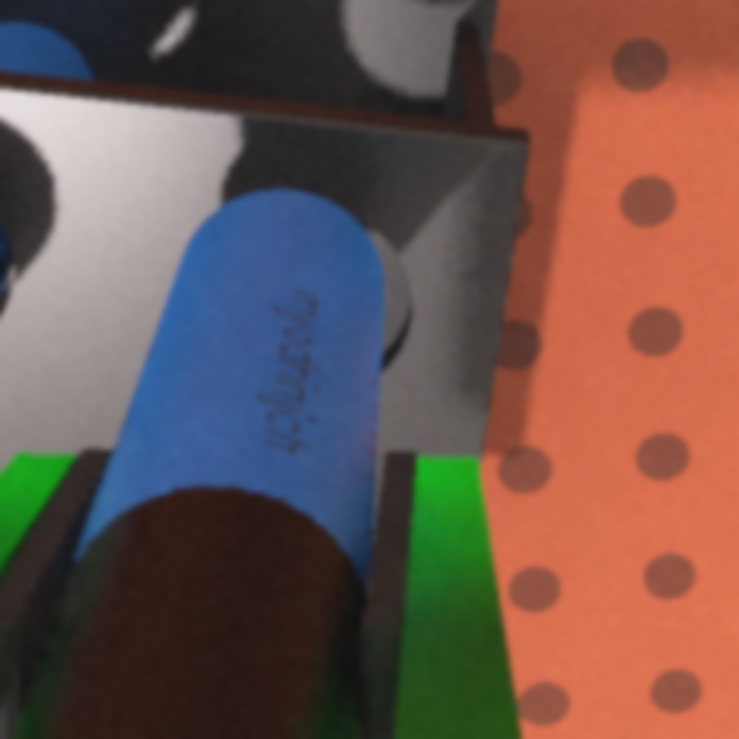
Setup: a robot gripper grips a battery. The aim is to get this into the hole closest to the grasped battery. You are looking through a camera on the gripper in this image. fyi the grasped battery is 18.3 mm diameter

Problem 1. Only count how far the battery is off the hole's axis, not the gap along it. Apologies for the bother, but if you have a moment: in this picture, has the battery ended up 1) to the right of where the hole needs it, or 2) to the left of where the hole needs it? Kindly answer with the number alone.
2
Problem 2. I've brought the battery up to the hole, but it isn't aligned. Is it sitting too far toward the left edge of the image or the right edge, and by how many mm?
The left edge, 2.4 mm
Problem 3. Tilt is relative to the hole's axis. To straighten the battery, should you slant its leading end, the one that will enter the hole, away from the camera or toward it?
toward
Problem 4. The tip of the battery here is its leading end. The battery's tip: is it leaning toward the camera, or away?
away
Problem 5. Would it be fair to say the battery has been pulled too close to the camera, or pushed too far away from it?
pulled
